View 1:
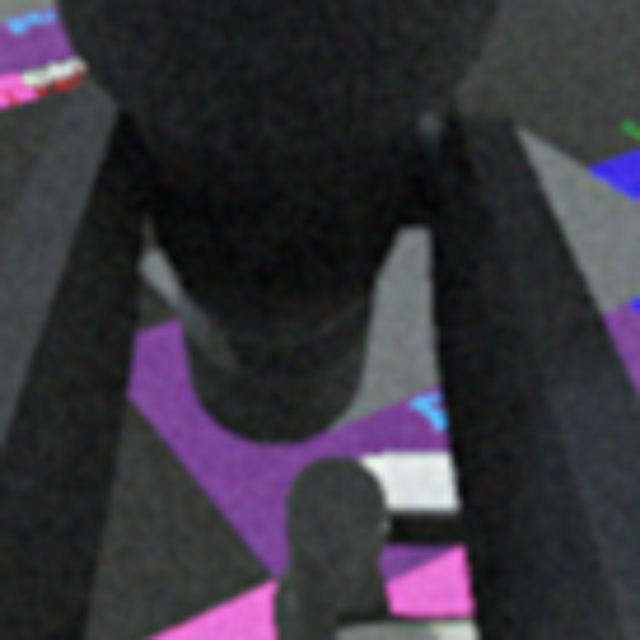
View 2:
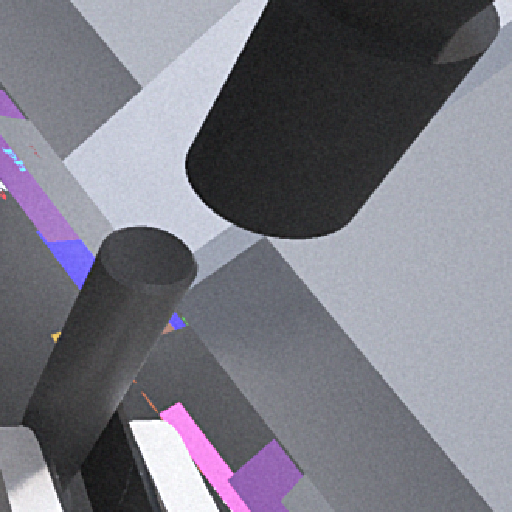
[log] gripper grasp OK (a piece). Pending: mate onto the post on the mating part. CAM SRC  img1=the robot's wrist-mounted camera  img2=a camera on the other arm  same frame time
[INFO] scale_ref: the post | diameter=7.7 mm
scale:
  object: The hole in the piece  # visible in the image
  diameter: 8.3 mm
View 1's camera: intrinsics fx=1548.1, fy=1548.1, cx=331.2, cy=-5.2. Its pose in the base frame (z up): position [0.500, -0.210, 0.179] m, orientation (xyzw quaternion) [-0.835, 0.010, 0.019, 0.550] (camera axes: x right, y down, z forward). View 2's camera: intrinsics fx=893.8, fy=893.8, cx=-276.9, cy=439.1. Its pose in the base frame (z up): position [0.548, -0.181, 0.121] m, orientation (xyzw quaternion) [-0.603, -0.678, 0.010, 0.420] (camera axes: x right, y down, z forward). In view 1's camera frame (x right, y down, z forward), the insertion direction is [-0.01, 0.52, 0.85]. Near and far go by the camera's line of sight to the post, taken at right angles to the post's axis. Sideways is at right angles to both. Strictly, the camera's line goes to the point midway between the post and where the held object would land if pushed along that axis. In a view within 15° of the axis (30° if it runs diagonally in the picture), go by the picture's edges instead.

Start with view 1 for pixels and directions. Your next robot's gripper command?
Move the piece 4.3 mm right and 10.1 mm toward the camera. Then slide it straight on.
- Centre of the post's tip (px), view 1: (336, 505)
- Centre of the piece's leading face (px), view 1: (276, 358)
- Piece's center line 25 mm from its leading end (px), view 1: (276, 224)
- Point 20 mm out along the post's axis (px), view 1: (341, 427)
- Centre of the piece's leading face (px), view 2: (269, 181)
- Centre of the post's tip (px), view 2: (150, 254)
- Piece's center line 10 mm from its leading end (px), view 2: (339, 73)
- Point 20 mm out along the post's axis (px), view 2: (274, 23)
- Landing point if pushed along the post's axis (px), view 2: (252, 208)
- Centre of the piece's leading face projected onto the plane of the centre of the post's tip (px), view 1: (277, 370)
